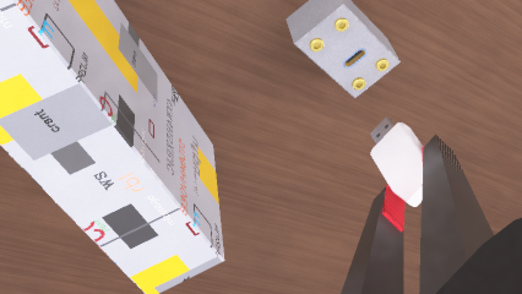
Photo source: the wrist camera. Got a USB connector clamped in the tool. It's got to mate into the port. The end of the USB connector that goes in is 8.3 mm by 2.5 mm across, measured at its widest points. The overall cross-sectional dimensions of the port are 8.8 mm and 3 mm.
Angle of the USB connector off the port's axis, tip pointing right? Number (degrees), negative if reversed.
-6.5
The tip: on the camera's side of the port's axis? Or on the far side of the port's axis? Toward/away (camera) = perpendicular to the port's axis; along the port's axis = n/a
camera's side
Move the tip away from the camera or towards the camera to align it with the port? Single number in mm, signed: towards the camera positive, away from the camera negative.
-2.5
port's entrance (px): [354, 58]
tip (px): [380, 126]
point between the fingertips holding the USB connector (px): [413, 173]
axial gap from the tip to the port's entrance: 39.1 mm
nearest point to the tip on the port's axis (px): [387, 129]
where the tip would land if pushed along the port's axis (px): [348, 55]
